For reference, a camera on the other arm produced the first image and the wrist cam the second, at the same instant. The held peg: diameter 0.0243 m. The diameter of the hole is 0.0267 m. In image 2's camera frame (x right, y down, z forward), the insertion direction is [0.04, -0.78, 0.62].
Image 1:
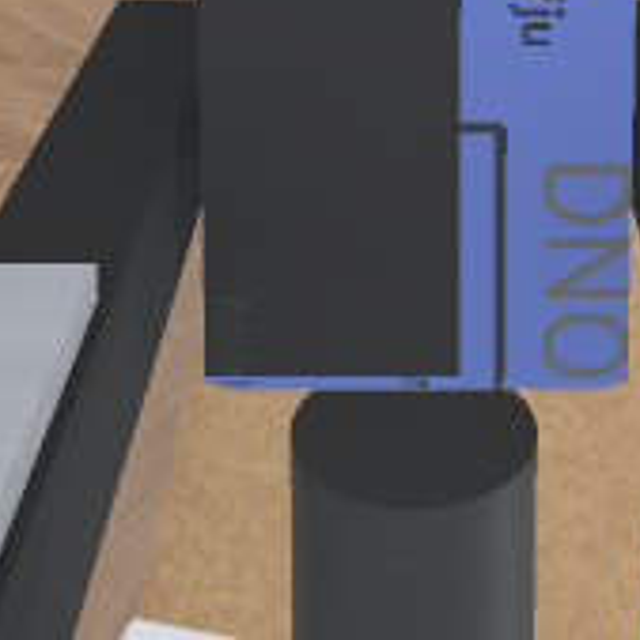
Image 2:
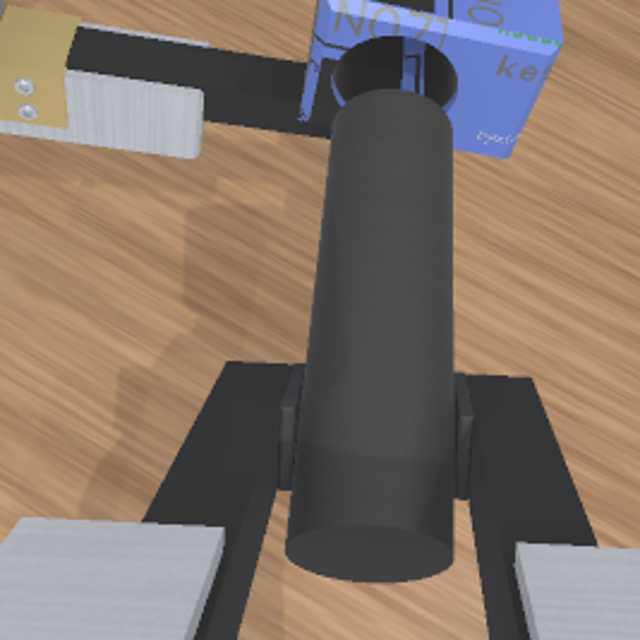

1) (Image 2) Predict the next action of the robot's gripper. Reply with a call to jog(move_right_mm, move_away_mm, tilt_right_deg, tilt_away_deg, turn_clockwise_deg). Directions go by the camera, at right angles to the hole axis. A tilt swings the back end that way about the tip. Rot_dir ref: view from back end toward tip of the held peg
jog(0.0, 0.0, 0, 0, 0)
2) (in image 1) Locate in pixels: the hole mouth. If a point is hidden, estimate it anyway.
(413, 293)
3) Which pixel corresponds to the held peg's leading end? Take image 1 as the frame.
(413, 427)
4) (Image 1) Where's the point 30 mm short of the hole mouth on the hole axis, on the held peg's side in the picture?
(413, 574)
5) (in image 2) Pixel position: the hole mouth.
(395, 85)
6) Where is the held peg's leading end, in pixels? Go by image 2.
(392, 133)
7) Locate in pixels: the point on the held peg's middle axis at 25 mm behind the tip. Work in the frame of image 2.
(387, 231)
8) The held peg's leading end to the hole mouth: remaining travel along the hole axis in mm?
14 mm
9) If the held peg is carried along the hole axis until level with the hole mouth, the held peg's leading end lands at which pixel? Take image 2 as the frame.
(395, 85)
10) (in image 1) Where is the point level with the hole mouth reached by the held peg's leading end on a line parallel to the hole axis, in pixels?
(413, 293)
